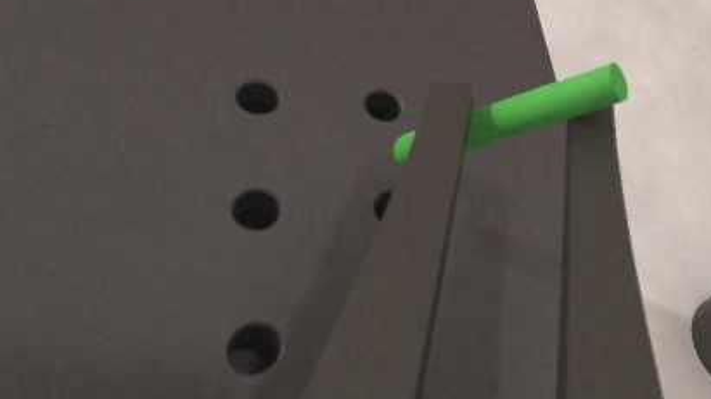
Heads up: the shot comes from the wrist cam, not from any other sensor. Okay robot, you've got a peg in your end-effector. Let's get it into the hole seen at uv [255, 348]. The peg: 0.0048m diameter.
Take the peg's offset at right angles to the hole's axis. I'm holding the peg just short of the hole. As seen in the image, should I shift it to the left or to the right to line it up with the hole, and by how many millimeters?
To the left, 6.6 mm
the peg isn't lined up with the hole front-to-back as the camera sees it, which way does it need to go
forward, toward the camera
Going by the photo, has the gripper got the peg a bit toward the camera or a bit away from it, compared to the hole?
A bit away from the camera, 27.7 mm.
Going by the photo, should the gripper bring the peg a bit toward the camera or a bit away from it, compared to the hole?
A bit toward the camera, 27.7 mm.
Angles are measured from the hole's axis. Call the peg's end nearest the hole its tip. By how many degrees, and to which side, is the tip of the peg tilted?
33° to the left
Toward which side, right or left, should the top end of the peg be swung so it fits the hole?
left
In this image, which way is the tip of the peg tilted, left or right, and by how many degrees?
Left, 33 degrees
